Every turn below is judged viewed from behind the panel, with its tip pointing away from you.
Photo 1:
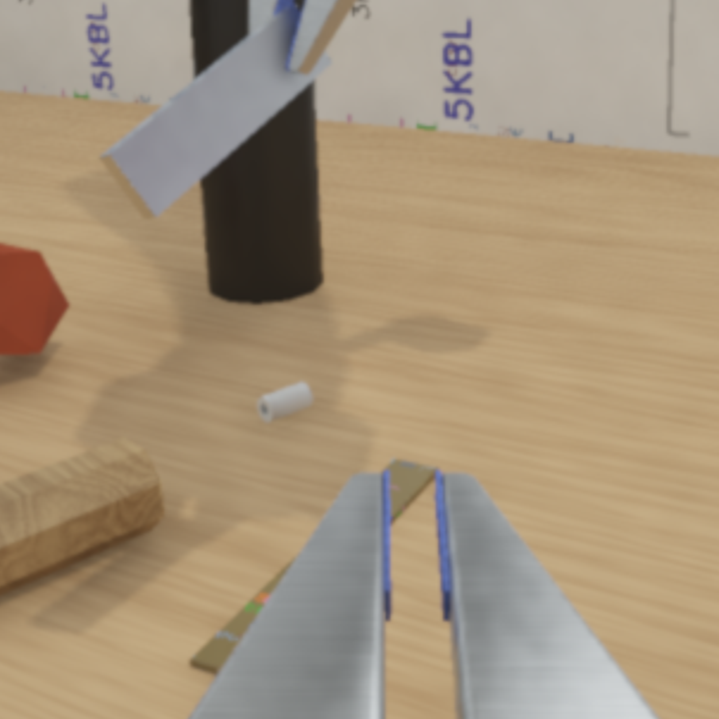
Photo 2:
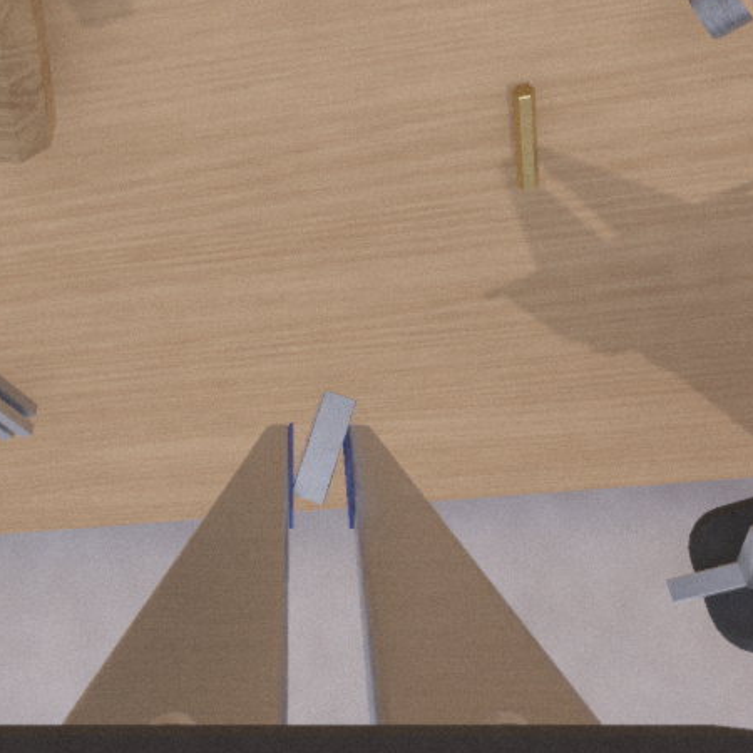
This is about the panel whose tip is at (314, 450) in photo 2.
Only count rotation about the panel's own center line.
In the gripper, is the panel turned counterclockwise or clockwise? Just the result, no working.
Clockwise

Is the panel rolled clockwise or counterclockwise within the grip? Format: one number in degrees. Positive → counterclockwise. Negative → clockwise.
-19
